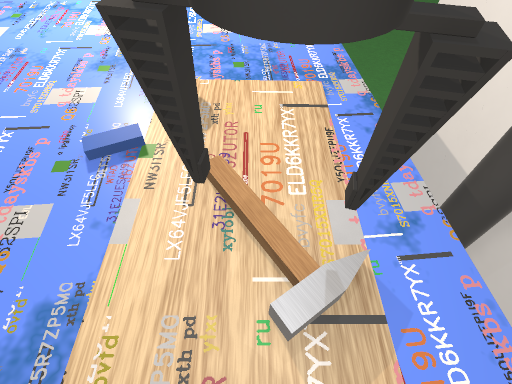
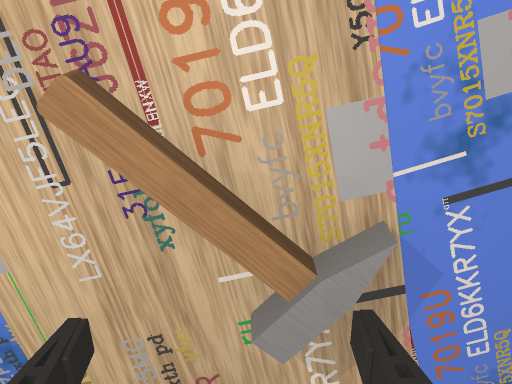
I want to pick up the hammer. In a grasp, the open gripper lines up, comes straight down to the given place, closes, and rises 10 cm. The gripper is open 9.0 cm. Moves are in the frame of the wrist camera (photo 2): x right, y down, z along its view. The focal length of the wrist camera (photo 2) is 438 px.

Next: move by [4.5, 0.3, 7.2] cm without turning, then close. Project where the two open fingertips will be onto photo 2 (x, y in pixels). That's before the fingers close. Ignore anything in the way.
[233, 294] and [409, 289]

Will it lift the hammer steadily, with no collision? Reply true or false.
true
